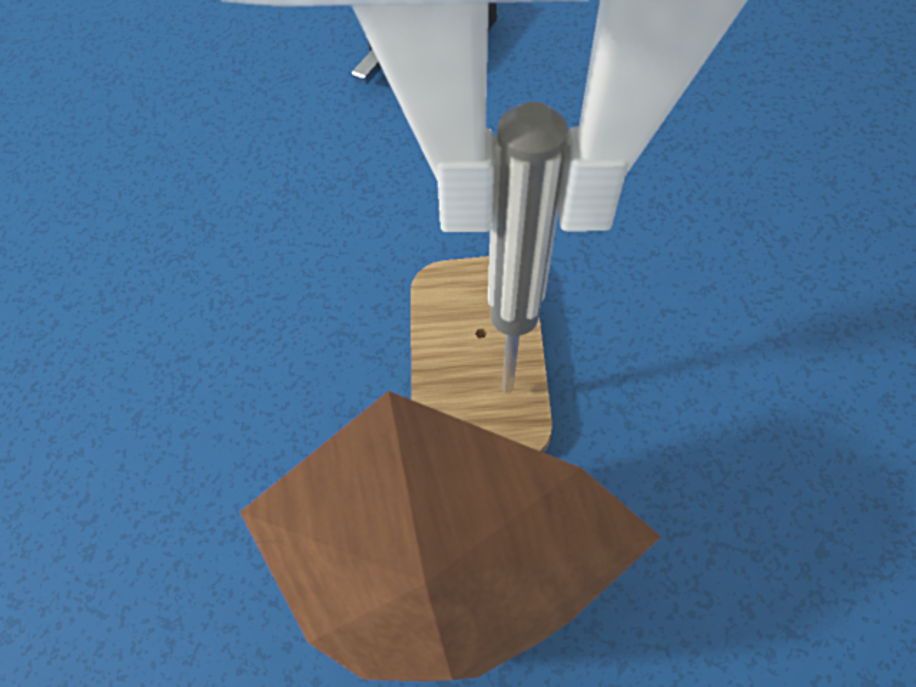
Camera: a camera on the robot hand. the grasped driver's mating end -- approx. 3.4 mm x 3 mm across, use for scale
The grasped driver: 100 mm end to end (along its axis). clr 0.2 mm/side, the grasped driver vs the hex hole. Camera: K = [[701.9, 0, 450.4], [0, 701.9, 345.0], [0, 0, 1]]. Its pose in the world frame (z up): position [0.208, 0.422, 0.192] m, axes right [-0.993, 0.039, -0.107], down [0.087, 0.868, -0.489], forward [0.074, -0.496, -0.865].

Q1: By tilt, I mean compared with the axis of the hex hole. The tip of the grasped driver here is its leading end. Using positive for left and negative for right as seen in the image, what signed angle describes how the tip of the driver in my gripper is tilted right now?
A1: 5°
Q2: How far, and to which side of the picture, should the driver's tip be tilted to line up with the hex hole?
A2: 5° to the right
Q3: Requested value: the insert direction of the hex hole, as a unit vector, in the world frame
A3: [0.00, 0.00, -1.00]
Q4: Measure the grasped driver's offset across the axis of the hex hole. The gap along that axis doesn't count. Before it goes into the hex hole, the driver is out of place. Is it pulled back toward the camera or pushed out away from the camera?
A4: Pulled back
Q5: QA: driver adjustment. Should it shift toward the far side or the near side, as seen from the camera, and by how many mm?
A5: Far side, 22 mm
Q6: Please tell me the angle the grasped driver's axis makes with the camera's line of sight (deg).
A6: 26°
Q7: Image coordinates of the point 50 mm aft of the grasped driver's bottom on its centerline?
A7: (517, 289)
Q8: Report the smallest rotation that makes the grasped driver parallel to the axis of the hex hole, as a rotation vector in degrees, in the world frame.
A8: [0, 5, 0]
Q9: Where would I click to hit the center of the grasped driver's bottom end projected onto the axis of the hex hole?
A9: (479, 325)
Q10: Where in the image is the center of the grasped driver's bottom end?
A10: (507, 388)
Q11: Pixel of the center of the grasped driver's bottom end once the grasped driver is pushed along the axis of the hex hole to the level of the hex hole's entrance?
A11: (508, 395)
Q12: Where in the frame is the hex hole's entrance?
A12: (481, 333)
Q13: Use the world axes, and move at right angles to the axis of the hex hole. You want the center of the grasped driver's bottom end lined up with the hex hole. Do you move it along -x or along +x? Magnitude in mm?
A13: +x, 7 mm
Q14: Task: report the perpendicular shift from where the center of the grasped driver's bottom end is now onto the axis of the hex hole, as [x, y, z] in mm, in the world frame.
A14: [6.6, -21.8, 0.0]
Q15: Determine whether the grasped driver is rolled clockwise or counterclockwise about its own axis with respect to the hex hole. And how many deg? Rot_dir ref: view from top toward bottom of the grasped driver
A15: Unclear from this view: probably between 33° clockwise and 2° counterclockwise. I'd look again from closer, or from another side.
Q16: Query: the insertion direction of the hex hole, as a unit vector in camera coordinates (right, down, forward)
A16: [0.11, 0.49, 0.87]
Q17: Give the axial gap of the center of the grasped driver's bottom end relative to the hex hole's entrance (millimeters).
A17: 5 mm
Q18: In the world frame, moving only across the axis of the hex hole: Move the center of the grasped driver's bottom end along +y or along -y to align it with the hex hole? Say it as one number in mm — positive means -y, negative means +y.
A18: 22
